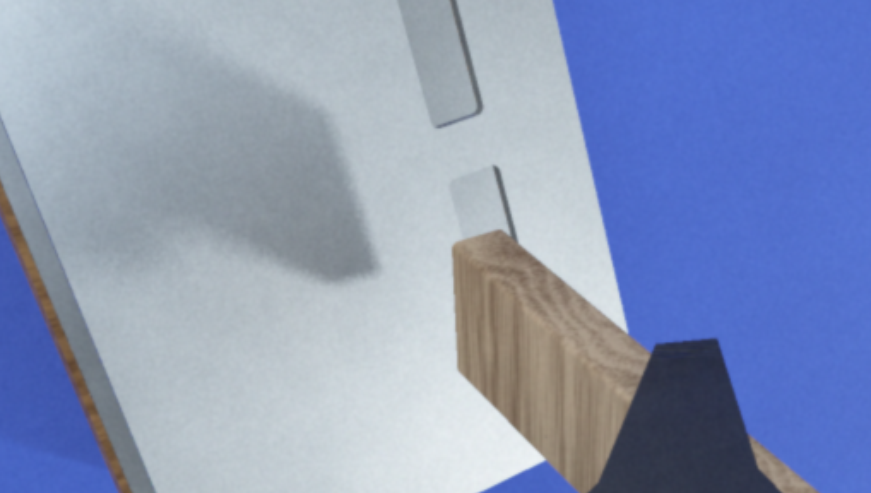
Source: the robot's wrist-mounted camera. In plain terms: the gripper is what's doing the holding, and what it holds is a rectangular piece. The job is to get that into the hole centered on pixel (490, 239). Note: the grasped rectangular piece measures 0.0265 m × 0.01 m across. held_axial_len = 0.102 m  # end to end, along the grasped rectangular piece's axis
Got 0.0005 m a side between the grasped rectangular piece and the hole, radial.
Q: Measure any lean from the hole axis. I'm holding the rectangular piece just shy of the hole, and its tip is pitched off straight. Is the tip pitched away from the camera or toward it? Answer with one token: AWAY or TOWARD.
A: TOWARD
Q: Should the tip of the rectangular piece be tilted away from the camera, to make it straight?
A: Yes
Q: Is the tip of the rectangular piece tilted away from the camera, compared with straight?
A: No
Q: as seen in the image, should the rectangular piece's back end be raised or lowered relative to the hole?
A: it should be raised.
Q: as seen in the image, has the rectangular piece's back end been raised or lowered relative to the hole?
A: it's been lowered.
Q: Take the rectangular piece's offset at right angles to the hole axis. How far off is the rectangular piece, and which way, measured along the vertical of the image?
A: 11.0 mm toward the bottom
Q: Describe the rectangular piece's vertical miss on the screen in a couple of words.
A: Too far down
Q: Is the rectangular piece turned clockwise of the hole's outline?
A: Yes.
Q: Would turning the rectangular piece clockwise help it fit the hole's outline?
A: No.
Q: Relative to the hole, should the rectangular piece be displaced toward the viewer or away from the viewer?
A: Away from the viewer
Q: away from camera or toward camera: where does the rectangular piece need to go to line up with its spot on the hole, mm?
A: away from camera, 11.1 mm
